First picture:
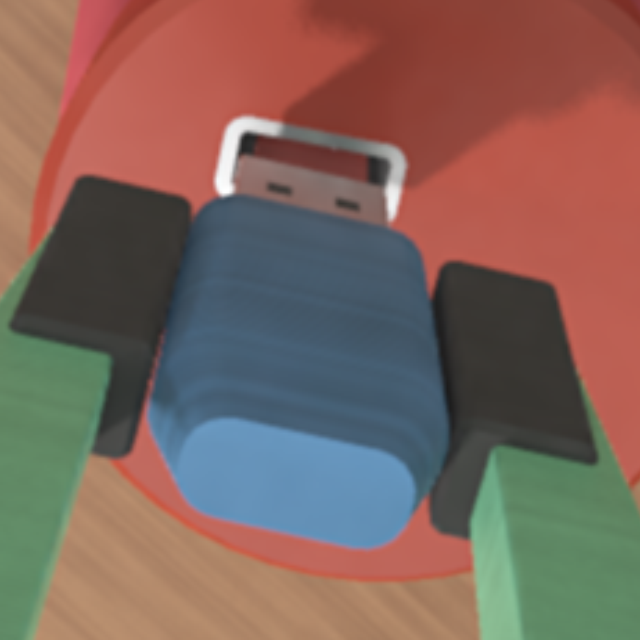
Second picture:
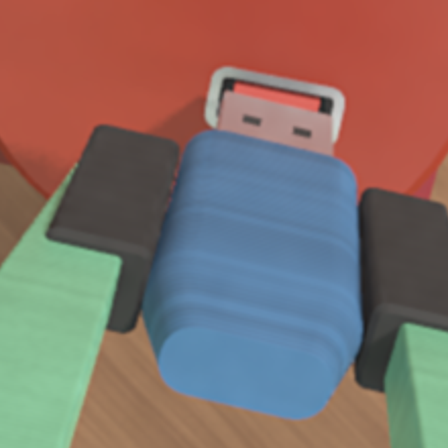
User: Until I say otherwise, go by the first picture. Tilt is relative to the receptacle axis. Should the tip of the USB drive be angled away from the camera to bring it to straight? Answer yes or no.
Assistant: no

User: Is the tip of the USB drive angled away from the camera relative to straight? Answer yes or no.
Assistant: yes

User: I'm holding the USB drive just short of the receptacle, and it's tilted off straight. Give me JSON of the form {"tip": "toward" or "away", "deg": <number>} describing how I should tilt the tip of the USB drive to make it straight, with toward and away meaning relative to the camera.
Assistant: {"tip": "toward", "deg": 2}

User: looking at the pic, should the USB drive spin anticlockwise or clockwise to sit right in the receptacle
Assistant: anticlockwise

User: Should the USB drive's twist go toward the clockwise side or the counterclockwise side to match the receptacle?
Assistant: counterclockwise
